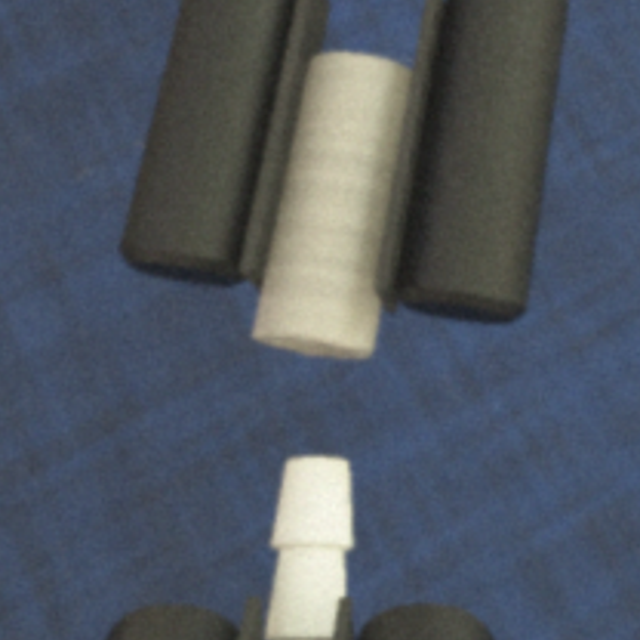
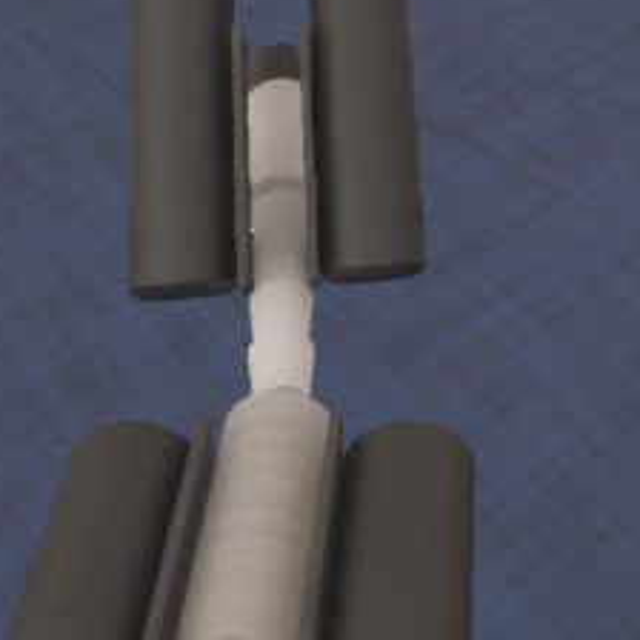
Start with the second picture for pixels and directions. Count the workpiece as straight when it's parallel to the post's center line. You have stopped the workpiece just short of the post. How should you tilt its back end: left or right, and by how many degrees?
Right, 8°

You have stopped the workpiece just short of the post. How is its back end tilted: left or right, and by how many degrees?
Left, 8°

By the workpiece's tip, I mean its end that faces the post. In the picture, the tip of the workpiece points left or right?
right

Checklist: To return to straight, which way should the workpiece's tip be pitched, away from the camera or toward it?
The tip should be pitched 3° toward the camera.

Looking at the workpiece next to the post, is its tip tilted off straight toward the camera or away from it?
Its tip is tilted off away from the camera.

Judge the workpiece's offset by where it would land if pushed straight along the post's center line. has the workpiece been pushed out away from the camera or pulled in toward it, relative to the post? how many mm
pulled in toward the camera, 6 mm
